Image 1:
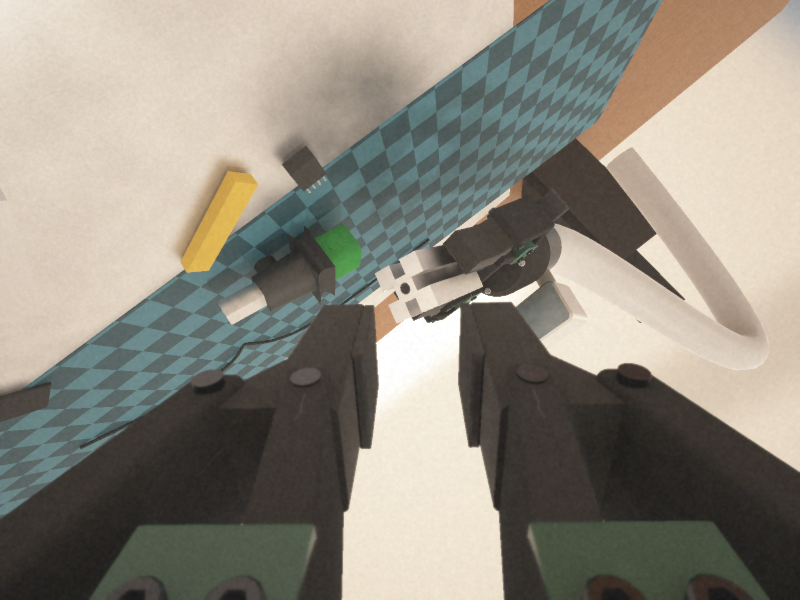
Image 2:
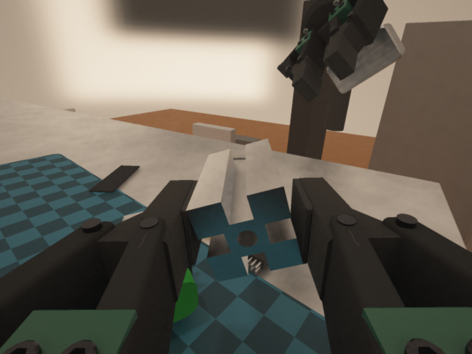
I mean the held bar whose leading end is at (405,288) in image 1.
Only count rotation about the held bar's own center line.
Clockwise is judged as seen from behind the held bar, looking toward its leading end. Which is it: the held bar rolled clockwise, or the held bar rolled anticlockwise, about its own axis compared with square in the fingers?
Anticlockwise
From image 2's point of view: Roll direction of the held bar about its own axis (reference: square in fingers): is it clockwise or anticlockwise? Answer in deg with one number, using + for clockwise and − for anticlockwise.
-15
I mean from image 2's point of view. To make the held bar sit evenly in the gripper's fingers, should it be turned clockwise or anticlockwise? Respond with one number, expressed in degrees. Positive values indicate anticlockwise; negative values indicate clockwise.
-15
